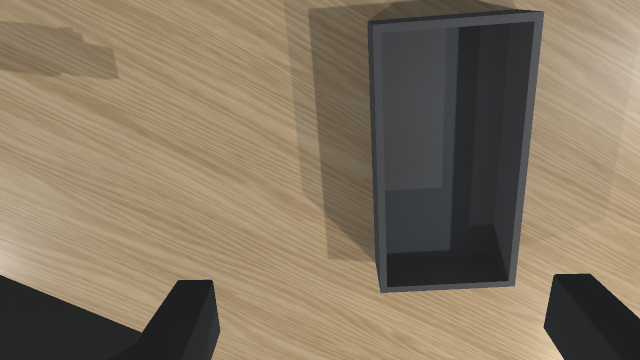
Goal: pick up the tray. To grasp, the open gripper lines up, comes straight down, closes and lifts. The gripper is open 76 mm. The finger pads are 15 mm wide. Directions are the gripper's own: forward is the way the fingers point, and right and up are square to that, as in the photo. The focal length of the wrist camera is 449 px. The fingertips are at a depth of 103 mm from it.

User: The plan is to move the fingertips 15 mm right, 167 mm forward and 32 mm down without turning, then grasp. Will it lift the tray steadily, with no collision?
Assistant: Yes.

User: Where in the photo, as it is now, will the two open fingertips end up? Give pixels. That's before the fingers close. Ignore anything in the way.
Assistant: (313, 171) and (440, 168)

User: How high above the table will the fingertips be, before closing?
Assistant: 6 mm

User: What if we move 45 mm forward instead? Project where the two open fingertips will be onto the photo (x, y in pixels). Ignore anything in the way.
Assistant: (249, 218) and (485, 213)
